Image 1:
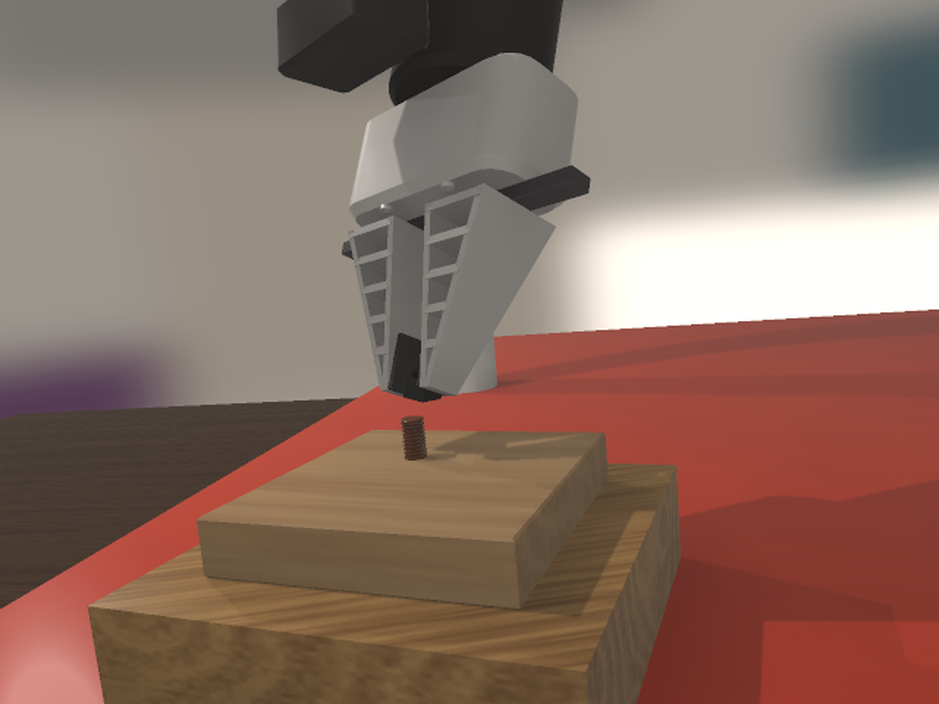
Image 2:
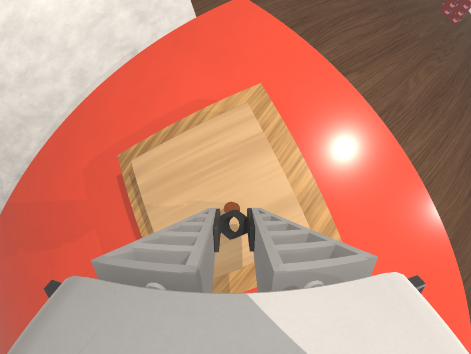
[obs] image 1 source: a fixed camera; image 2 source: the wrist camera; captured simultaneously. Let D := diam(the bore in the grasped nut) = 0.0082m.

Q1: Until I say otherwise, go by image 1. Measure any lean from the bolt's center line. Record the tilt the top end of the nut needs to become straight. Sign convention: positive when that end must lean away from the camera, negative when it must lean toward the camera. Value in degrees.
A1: 13.0°
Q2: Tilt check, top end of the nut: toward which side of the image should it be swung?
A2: Left
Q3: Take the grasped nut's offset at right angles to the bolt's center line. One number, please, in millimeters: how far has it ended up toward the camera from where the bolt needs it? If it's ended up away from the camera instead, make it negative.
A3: -8.0 mm
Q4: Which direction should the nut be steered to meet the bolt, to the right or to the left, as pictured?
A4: It should be steered to the left.
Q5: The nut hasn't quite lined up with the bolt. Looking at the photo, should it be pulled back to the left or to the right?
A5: It should be pulled back to the left.
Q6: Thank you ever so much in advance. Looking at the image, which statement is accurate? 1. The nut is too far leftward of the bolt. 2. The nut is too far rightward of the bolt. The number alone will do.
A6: 2
